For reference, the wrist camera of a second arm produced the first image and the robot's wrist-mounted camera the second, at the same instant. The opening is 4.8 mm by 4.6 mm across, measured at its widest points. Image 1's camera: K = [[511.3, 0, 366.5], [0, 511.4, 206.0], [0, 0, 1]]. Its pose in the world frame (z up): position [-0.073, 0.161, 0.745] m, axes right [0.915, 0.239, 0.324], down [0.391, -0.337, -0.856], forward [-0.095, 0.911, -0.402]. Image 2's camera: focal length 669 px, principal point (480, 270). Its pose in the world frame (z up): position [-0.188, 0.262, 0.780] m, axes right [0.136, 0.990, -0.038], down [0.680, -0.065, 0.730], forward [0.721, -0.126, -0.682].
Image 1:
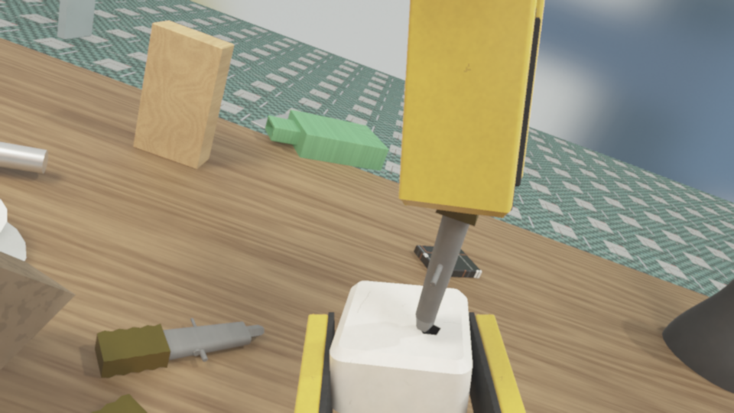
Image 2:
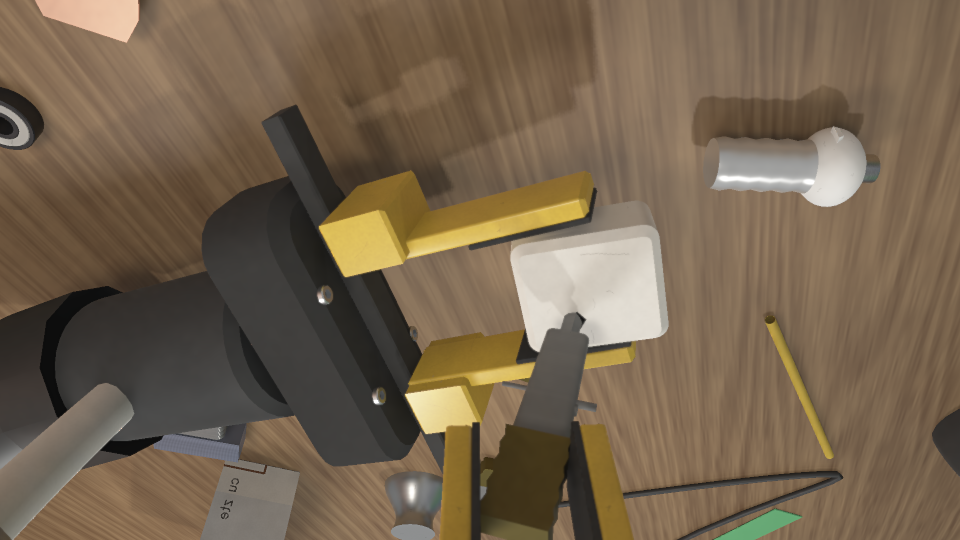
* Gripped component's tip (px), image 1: (422, 326)
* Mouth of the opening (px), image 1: (429, 329)
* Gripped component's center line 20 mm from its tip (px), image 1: (442, 264)
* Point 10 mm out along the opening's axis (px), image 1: (432, 291)
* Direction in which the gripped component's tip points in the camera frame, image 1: [-0.14, 0.79, 0.59]
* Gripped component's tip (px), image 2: (573, 316)
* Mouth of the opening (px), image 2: (575, 321)
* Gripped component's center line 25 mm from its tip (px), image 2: (551, 396)
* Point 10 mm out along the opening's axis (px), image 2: (577, 344)
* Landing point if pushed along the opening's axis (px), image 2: (573, 315)
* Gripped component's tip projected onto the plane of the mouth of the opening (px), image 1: (422, 328)
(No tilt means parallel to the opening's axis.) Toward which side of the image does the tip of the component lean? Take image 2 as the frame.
Right
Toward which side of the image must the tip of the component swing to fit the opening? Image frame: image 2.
Left
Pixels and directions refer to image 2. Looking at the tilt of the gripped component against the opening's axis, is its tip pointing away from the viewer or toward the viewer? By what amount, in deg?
Toward, 11°
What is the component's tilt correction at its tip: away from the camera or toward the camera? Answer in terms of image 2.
The tip needs 11° away from the camera.
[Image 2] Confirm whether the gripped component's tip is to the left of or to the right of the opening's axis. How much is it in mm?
Left, 0.4 mm
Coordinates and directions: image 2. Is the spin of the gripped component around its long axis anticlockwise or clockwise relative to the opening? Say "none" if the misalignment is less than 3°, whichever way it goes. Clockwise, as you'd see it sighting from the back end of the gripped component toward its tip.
Clockwise
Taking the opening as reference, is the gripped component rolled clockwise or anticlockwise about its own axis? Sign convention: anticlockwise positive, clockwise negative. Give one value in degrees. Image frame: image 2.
-12
